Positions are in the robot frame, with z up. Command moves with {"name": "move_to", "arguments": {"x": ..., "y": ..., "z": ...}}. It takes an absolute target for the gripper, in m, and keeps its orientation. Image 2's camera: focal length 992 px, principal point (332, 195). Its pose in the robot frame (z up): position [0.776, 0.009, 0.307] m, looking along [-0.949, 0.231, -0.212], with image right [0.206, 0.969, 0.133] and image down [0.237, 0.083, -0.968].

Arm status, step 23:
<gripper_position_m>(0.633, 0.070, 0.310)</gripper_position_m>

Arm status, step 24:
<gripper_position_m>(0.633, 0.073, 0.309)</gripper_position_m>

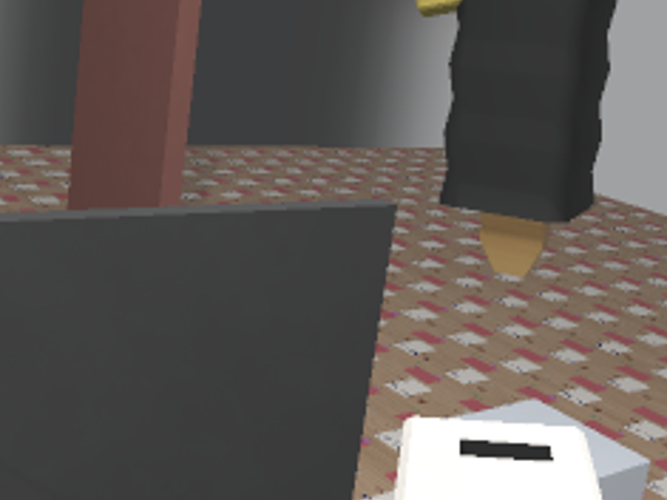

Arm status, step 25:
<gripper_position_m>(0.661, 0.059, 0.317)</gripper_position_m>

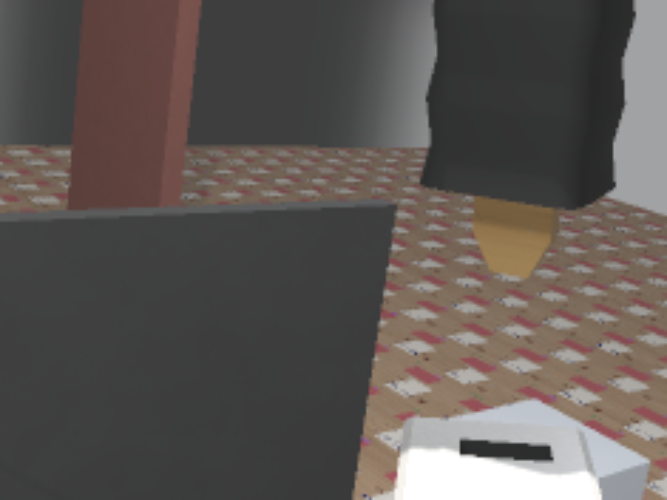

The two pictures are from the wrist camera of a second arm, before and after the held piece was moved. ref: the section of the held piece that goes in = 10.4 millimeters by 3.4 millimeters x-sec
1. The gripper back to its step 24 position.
{"name": "move_to", "arguments": {"x": 0.633, "y": 0.073, "z": 0.309}}
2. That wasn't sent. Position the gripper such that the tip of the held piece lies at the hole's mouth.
{"name": "move_to", "arguments": {"x": 0.666, "y": 0.060, "z": 0.295}}
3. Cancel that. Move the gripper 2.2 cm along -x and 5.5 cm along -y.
{"name": "move_to", "arguments": {"x": 0.639, "y": 0.004, "z": 0.317}}
